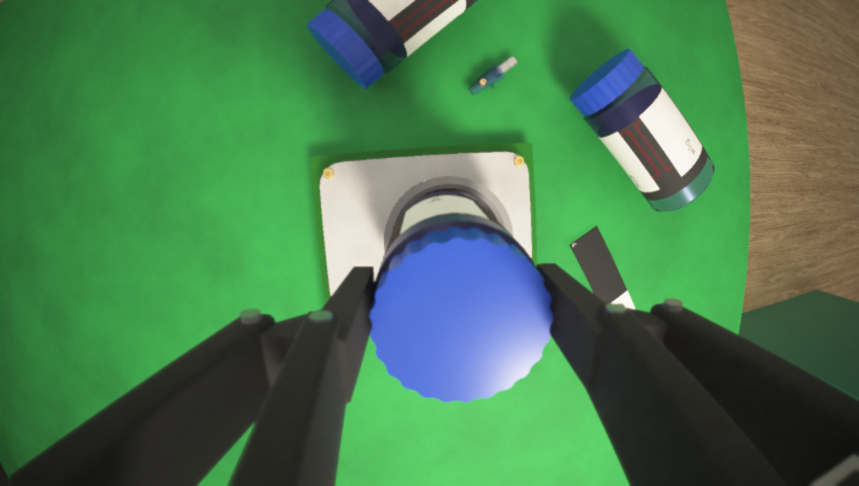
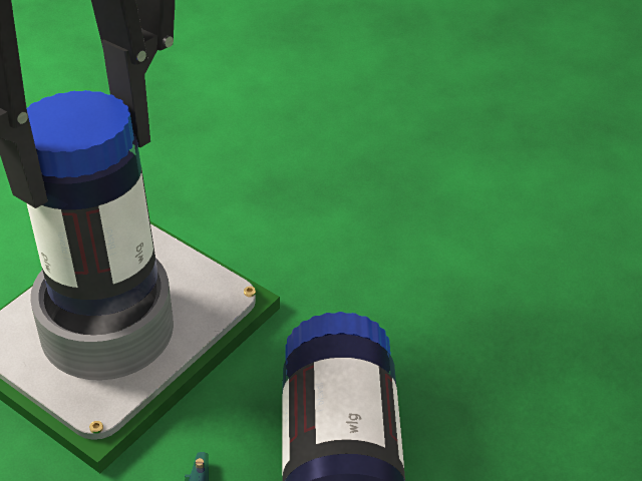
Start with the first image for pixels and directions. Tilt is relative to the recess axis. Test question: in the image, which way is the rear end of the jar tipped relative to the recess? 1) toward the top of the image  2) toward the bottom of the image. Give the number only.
2
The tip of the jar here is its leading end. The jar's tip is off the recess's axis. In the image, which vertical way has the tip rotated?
Up
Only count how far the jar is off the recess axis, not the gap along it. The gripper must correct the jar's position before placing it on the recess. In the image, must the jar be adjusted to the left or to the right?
To the right
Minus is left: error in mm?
-3 mm
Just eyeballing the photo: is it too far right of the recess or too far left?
It's too far left.
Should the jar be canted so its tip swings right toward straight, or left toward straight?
Left
